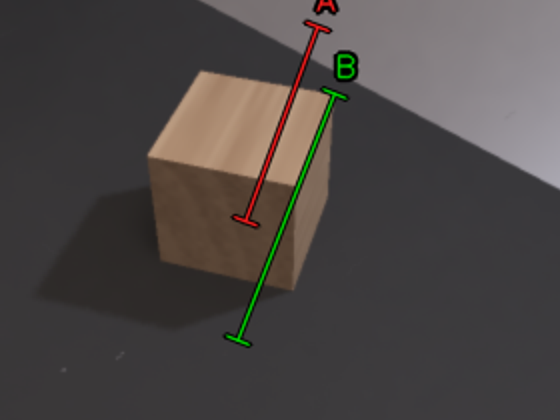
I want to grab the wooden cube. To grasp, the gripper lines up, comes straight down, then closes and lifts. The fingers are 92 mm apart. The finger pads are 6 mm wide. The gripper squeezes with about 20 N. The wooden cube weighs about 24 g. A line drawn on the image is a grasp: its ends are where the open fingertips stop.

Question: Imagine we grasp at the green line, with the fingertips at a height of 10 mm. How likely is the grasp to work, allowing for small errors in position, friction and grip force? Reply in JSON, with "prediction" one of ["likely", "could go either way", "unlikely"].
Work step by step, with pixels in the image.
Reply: Open fingertips: [237, 340] and [334, 93]
Way in: clear.
The fingers overlap it by 24 mm from their tips.
Width at the pads: 34 mm
Once gripped, the pads press on it head-on.
Weight: about 24 g
Center of mass: [245, 178], 11 mm horizontally from the middle of where it's gripped
The pads can hold that.
Answer: {"prediction": "likely"}
